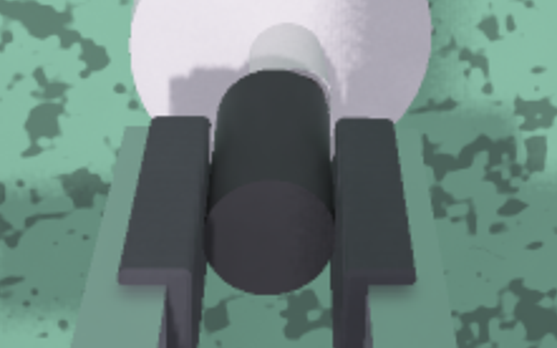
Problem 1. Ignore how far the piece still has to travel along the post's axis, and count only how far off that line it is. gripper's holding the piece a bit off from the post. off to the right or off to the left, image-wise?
to the left

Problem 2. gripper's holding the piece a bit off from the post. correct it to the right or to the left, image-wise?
to the right

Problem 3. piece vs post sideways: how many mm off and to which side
3 mm, left

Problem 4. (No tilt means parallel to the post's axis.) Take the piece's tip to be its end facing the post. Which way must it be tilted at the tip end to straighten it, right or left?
left

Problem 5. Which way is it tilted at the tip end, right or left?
right

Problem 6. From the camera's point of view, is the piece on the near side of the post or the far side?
The near side.
